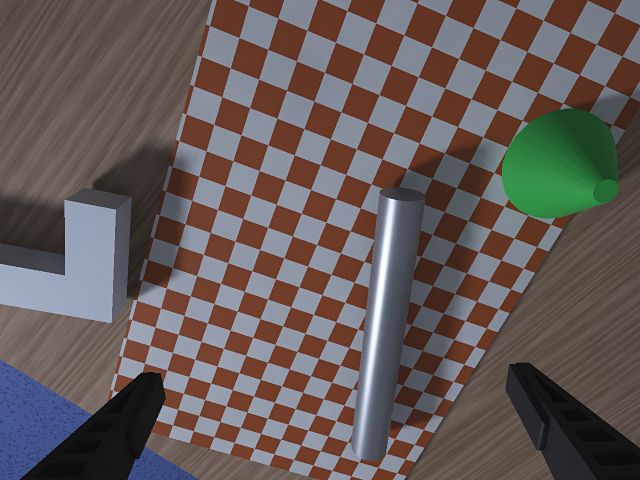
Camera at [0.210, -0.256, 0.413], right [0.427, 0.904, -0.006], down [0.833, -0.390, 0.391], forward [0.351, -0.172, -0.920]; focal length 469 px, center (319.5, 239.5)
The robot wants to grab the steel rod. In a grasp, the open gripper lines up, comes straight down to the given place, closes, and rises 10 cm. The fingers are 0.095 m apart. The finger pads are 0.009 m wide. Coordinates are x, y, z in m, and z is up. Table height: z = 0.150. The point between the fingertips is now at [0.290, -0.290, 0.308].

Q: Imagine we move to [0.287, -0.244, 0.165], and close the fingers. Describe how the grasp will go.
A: The fingers miss it, and close on air.

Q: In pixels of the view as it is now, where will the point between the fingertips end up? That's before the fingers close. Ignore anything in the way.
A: [405, 171]

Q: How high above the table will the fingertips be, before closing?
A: 0.015 m
